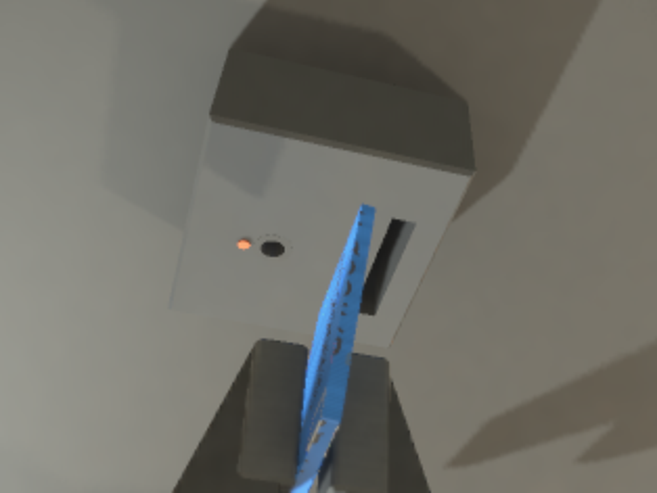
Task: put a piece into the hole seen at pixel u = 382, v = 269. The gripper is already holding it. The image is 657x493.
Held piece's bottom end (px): (346, 261)
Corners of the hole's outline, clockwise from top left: (392, 218), (416, 223), (374, 316), (352, 312)
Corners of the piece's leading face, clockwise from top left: (362, 202), (376, 206), (332, 314), (319, 310)
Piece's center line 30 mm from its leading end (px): (306, 464)
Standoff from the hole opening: 12.4 mm
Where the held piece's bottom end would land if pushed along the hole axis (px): (350, 197)
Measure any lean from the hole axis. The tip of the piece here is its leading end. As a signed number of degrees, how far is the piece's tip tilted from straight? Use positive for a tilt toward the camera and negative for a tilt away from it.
-5°
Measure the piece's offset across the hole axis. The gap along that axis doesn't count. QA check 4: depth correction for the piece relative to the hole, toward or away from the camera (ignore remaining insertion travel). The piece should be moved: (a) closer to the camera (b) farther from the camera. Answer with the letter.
b
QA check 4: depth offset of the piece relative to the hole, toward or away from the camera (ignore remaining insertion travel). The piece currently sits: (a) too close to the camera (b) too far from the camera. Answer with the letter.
a
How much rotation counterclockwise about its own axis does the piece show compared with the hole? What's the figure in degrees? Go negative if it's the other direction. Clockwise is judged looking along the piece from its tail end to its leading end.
-1
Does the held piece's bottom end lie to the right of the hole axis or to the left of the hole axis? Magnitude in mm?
Left, 5.9 mm
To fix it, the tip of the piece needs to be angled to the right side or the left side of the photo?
It needs to be angled to the left side.
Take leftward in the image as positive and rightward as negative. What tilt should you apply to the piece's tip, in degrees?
6°
